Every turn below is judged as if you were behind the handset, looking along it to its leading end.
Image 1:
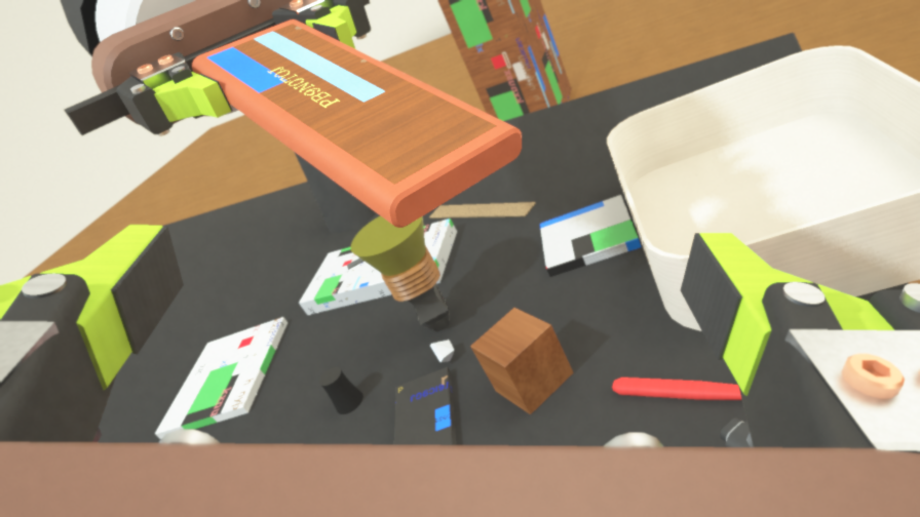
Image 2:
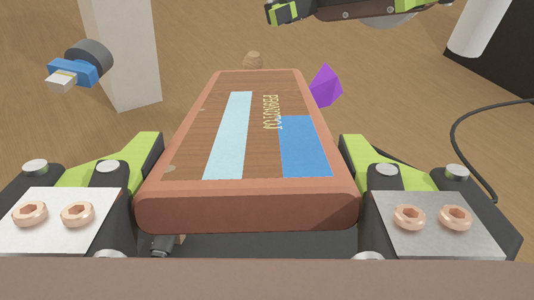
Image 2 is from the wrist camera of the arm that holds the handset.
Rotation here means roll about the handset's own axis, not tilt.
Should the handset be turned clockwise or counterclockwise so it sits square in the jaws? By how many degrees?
2° clockwise
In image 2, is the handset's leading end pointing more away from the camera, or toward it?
Away
